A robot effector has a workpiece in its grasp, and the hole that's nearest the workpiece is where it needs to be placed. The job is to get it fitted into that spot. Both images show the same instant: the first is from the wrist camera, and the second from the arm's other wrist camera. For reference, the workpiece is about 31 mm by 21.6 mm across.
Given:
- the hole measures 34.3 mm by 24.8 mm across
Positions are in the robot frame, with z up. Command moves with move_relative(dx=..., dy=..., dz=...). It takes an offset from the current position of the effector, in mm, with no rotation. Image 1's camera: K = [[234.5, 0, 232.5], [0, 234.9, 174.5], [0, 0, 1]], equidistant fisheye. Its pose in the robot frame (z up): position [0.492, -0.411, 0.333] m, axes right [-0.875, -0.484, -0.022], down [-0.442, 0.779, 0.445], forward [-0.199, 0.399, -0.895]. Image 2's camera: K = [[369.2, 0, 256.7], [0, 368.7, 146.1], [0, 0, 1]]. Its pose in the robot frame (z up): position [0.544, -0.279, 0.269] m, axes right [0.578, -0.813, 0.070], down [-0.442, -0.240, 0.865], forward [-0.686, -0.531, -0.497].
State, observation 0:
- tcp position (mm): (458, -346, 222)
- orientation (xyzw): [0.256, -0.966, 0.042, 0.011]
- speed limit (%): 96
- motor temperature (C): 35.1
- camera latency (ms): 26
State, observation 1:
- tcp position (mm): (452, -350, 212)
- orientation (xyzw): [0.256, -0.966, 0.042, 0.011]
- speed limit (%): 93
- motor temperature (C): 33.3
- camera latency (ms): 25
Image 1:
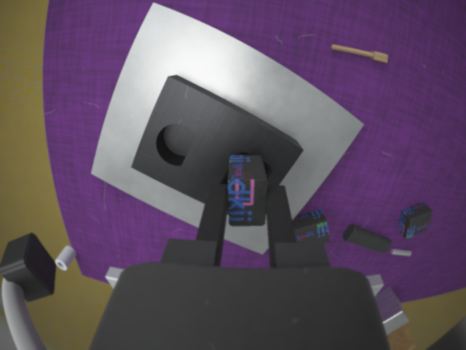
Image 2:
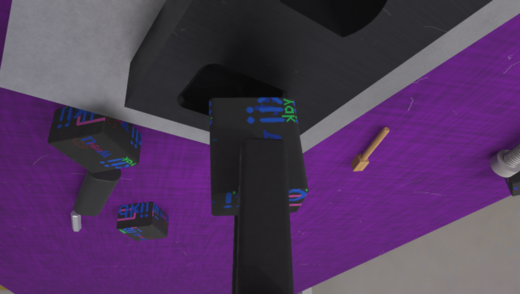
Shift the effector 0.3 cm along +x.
move_relative(dx=3, dy=0, dz=0)
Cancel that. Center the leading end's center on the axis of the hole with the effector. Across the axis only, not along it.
move_relative(dx=-3, dy=6, dz=0)
